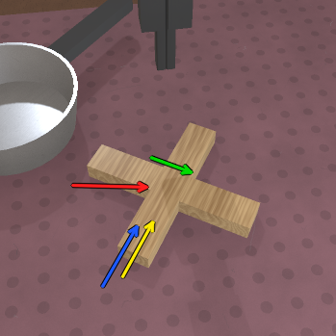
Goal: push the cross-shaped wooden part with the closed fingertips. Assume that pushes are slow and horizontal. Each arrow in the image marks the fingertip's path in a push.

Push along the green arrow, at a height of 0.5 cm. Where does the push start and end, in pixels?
From (151, 157) to (190, 172)

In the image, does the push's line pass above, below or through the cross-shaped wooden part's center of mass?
Above it

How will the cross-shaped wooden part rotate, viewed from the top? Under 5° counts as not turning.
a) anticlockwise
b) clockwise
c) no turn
b
